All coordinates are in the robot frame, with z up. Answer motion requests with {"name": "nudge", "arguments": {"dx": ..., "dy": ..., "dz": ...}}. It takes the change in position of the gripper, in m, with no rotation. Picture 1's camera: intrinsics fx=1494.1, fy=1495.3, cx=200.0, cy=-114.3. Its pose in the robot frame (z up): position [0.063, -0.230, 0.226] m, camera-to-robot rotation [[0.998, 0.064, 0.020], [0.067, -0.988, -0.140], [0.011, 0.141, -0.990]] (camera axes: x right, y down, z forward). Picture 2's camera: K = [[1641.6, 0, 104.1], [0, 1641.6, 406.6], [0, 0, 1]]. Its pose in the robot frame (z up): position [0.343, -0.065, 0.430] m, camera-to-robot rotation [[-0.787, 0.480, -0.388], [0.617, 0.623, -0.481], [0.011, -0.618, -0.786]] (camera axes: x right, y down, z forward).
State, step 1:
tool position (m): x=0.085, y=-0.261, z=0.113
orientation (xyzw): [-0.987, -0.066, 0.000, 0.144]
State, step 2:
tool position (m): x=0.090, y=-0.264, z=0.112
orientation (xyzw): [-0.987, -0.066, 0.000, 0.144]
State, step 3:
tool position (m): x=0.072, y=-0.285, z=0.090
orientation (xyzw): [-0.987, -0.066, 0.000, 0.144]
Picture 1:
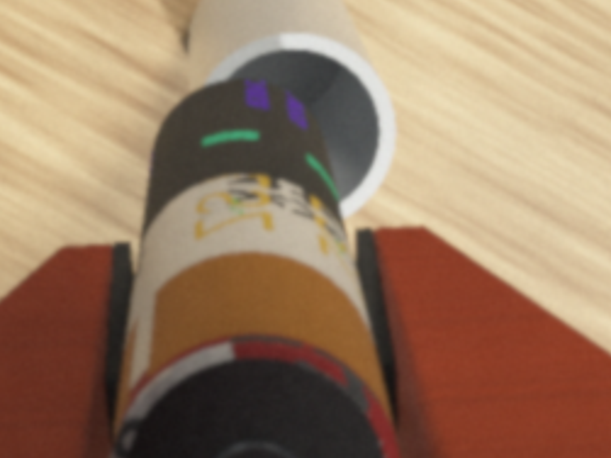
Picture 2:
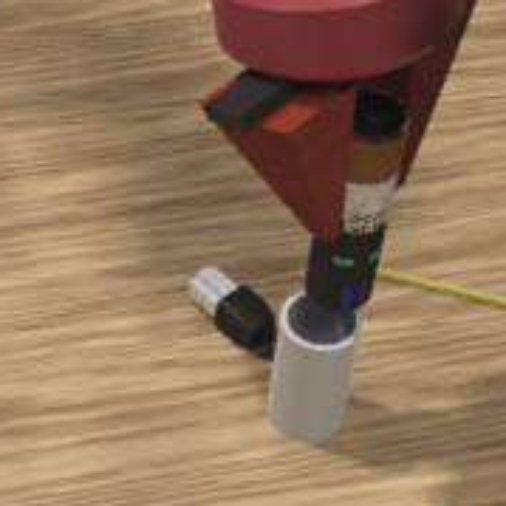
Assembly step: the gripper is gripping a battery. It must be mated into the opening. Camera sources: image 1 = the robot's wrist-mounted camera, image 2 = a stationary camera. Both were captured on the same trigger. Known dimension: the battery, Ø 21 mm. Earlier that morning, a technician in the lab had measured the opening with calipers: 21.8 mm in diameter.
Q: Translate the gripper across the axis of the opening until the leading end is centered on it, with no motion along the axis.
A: {"name": "nudge", "arguments": {"dx": 0.007, "dy": 0.001, "dz": 0.000}}
